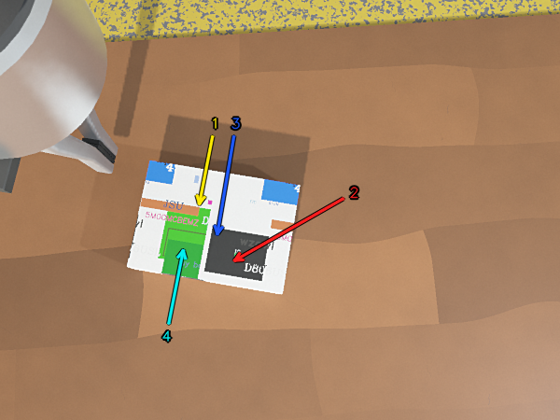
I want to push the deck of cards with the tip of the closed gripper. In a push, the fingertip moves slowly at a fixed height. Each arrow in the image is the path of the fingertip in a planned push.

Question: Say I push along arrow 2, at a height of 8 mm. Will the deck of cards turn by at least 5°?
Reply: Yes
